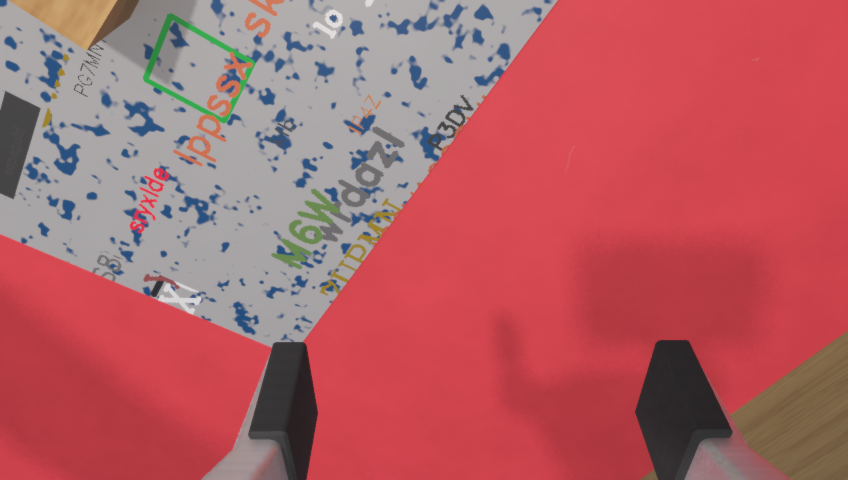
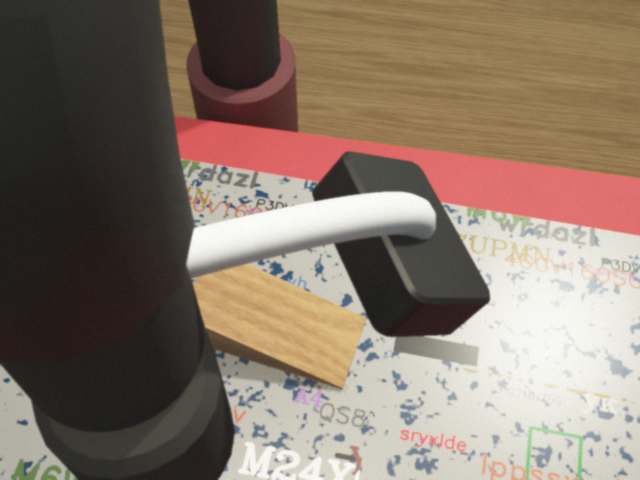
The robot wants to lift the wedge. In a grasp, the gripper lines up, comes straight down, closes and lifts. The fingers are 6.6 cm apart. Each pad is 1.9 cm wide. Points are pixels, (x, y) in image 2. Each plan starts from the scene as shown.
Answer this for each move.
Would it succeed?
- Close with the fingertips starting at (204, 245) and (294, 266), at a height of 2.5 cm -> No.
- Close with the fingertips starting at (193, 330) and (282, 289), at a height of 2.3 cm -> No.
